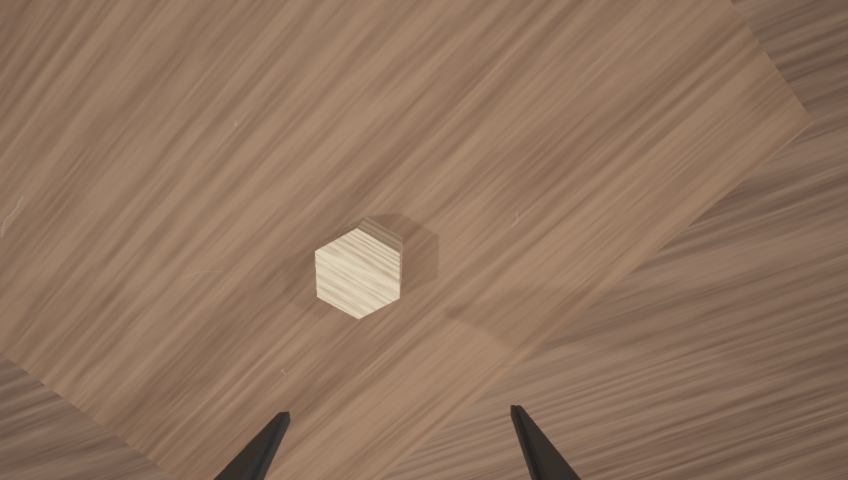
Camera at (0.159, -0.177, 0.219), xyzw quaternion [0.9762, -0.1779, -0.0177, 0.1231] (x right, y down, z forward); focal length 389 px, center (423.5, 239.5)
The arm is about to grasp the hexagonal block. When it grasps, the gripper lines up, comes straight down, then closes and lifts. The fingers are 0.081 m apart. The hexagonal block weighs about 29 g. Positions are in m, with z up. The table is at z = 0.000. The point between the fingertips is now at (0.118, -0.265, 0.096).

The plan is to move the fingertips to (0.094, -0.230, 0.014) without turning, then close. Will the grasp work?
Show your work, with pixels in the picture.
Open fingertips: (272, 276) and (418, 273)
Their height above the table: 0.014 m
Way in: clear.
The fingers overlap it by 0.018 m from their tips.
Width at the pads: 0.042 m
Once gripped, the pads press on it about 5° from head-on.
Weight: about 29 g
Center of mass: (362, 265), 0.006 m horizontally from the middle of where it's gripped
The pads can hold that.
Answer: Yes.

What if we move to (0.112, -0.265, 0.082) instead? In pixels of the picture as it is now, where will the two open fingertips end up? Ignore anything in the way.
(288, 395) and (488, 390)

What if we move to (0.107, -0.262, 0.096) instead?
(261, 417) and (481, 411)

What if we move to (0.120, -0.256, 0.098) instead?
(284, 396) and (510, 390)

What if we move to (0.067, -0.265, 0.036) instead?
(239, 367) and (392, 363)
